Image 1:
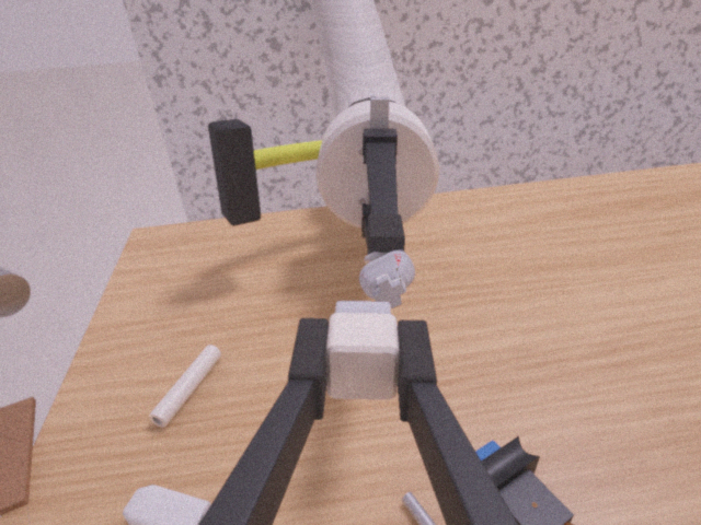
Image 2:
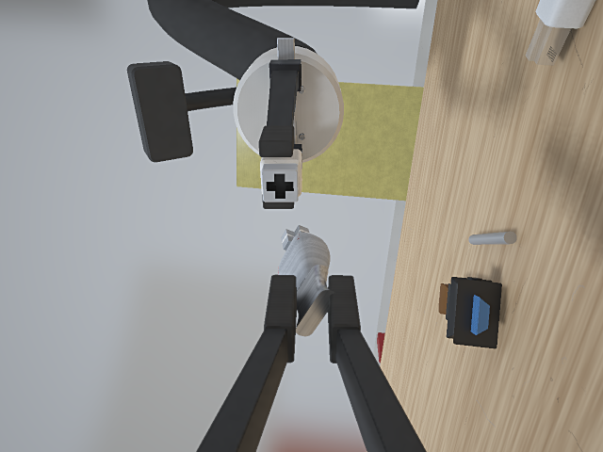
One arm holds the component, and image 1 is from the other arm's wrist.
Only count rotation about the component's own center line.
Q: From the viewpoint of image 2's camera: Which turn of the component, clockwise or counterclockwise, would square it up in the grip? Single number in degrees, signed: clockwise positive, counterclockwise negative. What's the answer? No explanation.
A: -29
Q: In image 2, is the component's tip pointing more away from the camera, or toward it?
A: away
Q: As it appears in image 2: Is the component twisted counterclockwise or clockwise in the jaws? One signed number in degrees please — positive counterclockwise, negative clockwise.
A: -29
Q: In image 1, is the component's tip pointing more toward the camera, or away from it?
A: toward
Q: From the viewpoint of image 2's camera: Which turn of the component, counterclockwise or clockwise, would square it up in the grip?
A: counterclockwise
